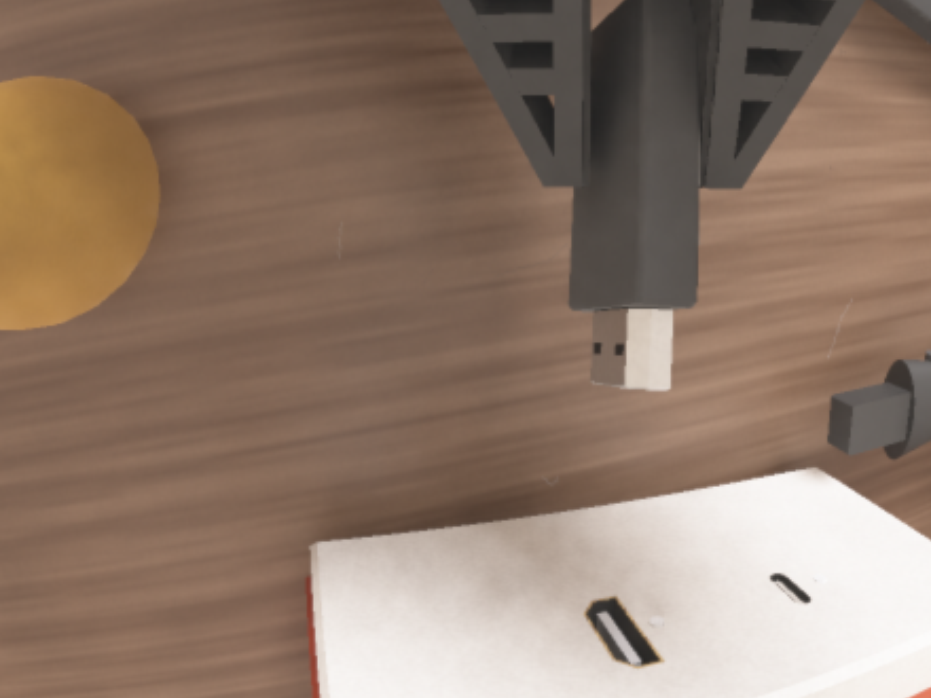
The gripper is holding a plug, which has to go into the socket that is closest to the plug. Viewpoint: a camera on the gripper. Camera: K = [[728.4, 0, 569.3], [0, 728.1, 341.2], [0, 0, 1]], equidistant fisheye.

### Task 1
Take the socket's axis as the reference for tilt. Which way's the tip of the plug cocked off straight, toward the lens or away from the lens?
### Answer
Toward

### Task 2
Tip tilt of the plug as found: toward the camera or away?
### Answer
As found, the tip is tilted 16° toward the camera.

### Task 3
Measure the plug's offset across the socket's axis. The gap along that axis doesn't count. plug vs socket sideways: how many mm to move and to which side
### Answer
0.8 mm, right

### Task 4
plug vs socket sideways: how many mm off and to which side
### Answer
0.8 mm, left

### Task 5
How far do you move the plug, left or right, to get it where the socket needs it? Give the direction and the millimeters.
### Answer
0.8 mm right

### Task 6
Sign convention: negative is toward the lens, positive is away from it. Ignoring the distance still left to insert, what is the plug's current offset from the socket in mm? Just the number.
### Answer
5.9

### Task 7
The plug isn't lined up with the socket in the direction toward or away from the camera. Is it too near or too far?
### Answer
Too far
